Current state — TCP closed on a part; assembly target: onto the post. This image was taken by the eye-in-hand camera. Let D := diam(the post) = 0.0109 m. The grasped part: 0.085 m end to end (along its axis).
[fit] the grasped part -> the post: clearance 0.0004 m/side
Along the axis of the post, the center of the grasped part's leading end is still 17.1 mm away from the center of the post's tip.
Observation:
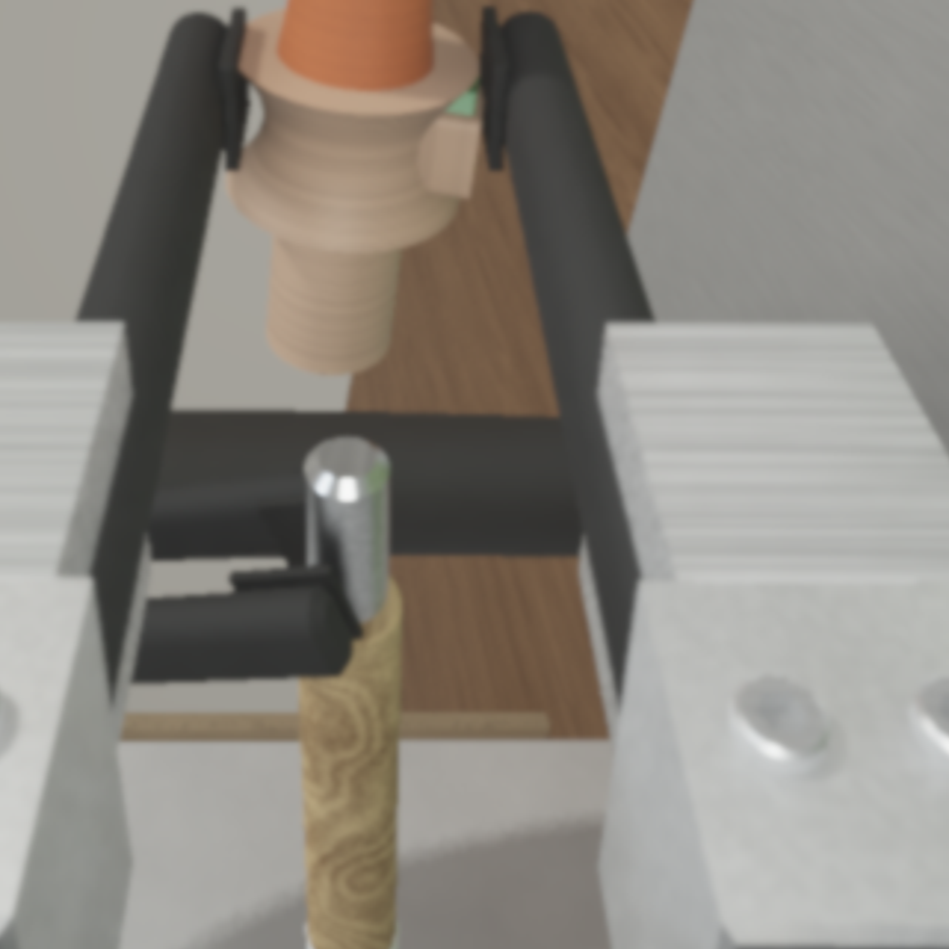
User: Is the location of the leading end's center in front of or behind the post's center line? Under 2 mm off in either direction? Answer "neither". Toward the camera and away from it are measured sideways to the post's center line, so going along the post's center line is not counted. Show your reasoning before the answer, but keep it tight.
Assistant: Leading end at (327, 335), post at (347, 457)
Gap along the axis ≈ 17.1 mm
Pushed straight on, it lands at (329, 439)
Its miss has a component of 18.9 px away from the viewer
Scale that way ≈ 5.58 px/mm
Offset = 18.9 / 5.58 = 3.4 mm
So: Behind

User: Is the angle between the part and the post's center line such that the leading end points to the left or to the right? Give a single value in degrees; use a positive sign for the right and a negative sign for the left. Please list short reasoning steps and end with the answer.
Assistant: Leading end at (327, 335)
30 mm back along its center line: (348, 127)
If it were straight, that would be at (323, 126)
The difference has a component of 24.6 px to the right
At about 8.79 px/mm, that's 24.6 / 8.79 = 2.8 mm
Its tail end leans asin(2.8 / 30) = 5° that way, so its leading end points to the left
So: -5

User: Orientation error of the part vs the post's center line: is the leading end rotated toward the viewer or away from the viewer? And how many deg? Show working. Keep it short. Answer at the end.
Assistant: Leading end at (327, 335)
30 mm back along its center line: (348, 127)
If it were straight, that would be at (323, 126)
The difference has a component of 0.0 px toward the viewer
At about 4.33 px/mm, that's 0.0 / 4.33 = 0.0 mm
Its tail end leans asin(0.0 / 30) = 0° that way
So: 0°
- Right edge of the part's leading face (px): (389, 339)
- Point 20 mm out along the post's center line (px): (345, 334)
